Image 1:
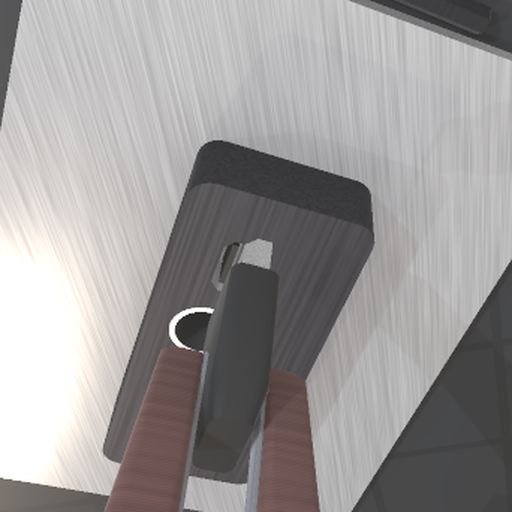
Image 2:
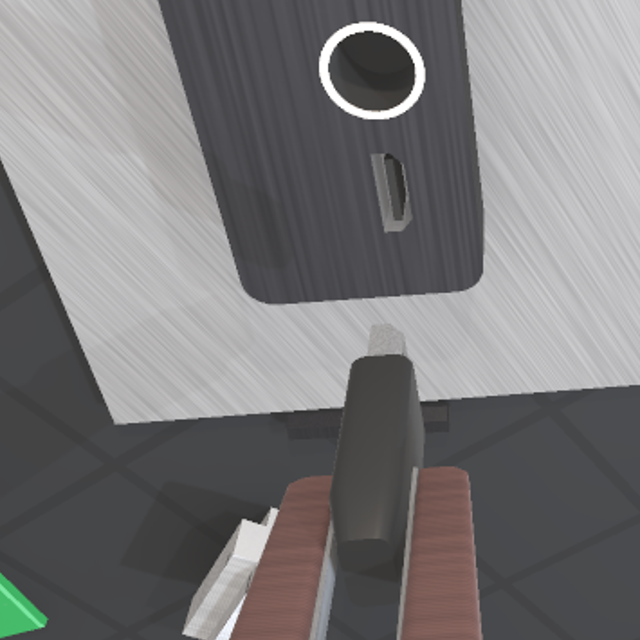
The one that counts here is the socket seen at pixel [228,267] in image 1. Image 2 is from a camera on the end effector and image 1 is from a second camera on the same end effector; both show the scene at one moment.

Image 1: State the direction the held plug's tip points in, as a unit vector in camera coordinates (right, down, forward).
[-0.06, -0.57, 0.82]
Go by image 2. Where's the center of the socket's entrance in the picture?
(392, 193)
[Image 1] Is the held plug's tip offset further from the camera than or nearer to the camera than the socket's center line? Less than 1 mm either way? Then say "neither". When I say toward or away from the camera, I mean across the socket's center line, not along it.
Nearer
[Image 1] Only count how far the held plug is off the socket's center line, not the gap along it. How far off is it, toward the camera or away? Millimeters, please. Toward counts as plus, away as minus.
+17.4 mm
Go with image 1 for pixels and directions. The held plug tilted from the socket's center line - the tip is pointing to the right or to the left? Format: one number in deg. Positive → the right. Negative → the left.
1
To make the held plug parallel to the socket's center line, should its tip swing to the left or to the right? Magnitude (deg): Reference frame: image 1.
Left, 1 degree
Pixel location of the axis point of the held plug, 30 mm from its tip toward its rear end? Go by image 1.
(229, 394)
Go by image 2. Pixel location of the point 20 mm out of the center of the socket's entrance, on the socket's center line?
(380, 265)
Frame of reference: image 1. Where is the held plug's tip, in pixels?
(249, 266)
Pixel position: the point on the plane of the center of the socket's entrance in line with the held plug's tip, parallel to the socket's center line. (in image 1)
(257, 205)
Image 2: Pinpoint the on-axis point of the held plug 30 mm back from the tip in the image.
(376, 512)
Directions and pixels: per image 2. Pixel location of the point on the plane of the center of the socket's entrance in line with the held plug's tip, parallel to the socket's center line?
(403, 284)
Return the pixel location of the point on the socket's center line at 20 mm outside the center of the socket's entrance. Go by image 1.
(217, 334)
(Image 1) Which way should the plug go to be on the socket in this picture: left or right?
left
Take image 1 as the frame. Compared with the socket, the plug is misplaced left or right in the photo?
Right
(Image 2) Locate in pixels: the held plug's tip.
(393, 359)
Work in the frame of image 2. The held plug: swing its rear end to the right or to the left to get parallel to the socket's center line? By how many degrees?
Left, 1 degree
